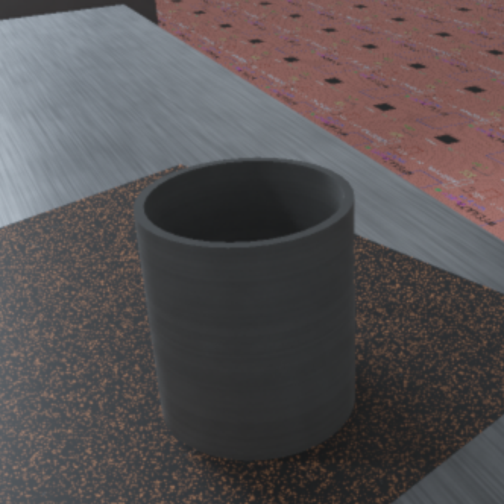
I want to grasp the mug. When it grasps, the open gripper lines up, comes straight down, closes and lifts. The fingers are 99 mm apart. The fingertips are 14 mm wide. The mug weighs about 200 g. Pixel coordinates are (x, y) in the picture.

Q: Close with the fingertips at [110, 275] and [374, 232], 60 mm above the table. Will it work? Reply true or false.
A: true
